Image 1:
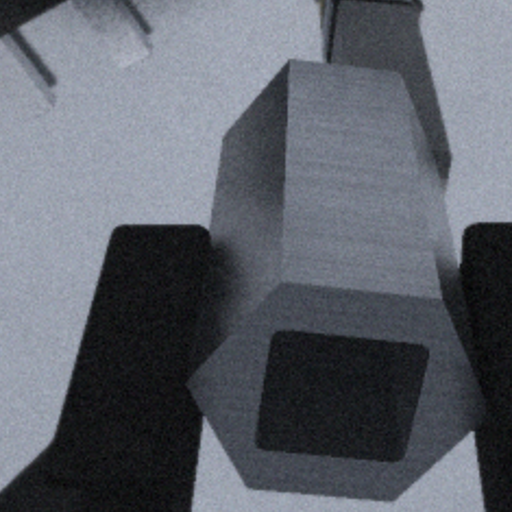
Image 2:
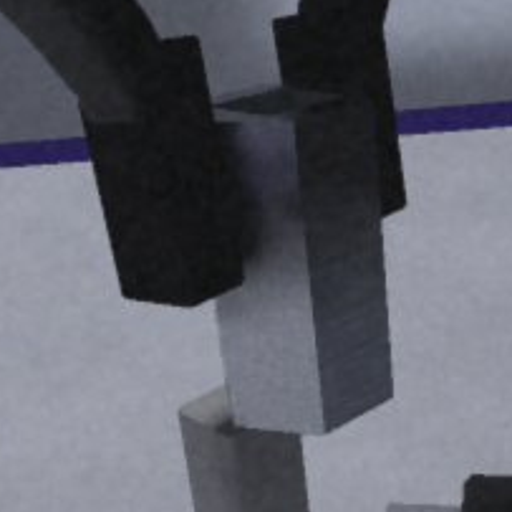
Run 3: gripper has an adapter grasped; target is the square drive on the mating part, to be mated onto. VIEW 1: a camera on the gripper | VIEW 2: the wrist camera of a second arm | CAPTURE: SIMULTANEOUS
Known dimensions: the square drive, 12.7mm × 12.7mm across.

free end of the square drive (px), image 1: (394, 191)
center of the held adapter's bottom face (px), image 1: (330, 147)
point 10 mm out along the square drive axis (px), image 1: (400, 238)
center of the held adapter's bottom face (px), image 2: (306, 391)
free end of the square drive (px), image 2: (237, 404)
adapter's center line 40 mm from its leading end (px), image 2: (277, 115)
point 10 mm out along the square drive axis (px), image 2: (228, 341)
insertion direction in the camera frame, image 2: [0.09, 0.93, 0.35]
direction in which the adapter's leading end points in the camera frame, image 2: [0.09, 0.93, 0.35]
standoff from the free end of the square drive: 0 mm
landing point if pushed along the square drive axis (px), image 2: (307, 392)
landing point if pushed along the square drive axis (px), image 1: (330, 147)
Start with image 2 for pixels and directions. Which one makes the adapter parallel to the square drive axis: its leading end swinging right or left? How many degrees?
0°
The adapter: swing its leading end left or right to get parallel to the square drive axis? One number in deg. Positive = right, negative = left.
0
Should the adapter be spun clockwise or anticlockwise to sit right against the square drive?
anticlockwise
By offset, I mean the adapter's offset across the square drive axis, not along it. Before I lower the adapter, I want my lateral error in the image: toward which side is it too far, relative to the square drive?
The right.
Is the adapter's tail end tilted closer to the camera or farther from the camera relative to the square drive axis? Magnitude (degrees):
0°
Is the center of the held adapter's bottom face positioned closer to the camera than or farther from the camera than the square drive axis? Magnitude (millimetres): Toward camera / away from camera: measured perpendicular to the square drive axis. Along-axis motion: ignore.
farther, 1 mm
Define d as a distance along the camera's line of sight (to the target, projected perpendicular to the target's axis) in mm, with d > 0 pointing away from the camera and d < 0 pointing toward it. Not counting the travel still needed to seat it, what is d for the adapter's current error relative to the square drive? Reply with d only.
1
